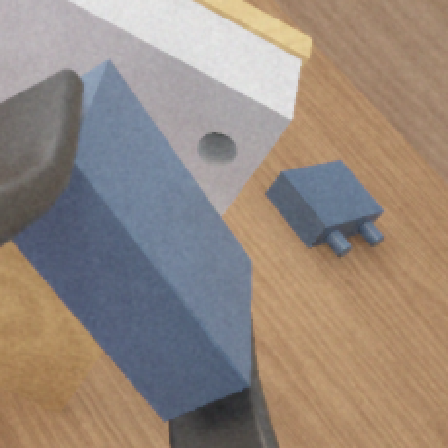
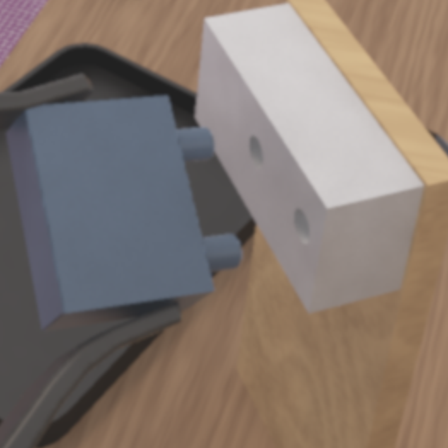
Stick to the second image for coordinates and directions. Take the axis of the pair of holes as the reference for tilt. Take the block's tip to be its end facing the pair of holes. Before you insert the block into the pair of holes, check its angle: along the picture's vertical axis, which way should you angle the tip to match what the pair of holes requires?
Up
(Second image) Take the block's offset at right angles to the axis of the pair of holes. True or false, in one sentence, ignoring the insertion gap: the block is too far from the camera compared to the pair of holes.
False, it is not too far from the camera.
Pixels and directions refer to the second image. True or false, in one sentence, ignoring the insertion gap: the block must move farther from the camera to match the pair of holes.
True, it must move farther from the camera.
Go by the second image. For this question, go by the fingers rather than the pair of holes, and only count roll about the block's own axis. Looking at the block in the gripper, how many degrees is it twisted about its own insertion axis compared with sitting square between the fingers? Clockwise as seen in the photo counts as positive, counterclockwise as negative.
-4°
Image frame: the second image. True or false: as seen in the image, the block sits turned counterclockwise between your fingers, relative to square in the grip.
True
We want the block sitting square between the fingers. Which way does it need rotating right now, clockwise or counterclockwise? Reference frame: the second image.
It needs rotating clockwise, by 4°.
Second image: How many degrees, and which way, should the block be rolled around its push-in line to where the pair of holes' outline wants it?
29° counterclockwise.
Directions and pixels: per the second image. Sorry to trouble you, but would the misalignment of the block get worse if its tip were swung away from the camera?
Yes
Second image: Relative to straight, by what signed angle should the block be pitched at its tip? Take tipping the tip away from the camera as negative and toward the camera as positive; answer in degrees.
+8°
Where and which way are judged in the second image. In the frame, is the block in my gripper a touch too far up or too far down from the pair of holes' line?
up
